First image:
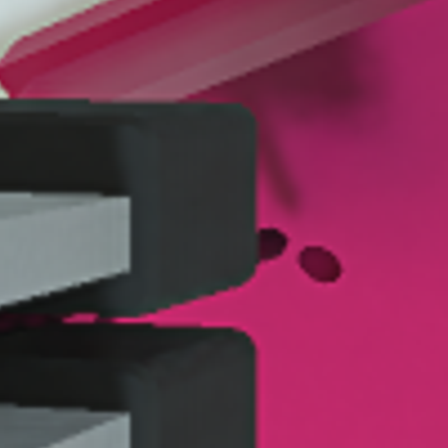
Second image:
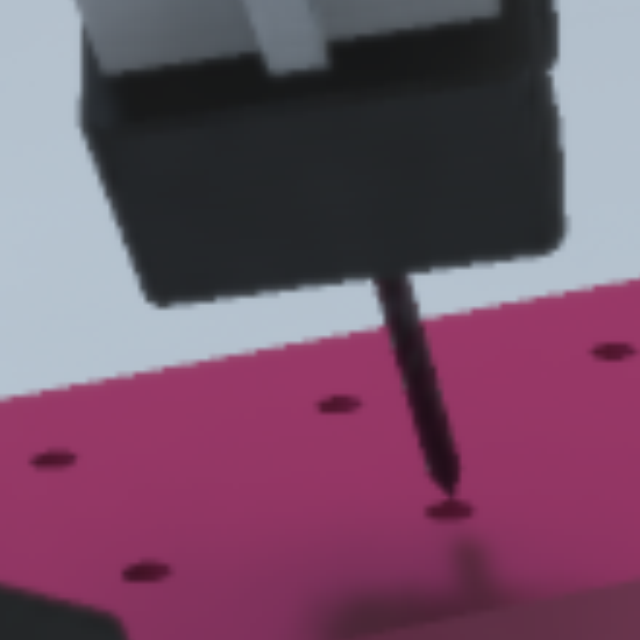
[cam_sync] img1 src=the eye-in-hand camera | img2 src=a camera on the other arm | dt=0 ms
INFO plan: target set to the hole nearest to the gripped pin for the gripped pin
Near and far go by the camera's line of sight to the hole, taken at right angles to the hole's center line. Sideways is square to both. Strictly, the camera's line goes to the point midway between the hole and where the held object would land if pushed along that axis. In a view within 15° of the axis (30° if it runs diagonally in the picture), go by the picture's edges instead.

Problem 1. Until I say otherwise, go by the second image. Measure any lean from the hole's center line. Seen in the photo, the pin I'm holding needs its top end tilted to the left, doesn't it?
No

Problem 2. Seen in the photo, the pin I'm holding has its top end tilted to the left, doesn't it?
Yes

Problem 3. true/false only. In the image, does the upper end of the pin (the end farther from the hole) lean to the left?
true

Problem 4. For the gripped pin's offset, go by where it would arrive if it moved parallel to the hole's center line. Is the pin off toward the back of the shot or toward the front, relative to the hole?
Toward the front

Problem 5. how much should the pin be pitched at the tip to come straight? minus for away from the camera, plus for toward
+32°

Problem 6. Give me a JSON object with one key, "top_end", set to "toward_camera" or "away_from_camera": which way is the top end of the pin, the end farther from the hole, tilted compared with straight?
{"top_end": "toward_camera"}
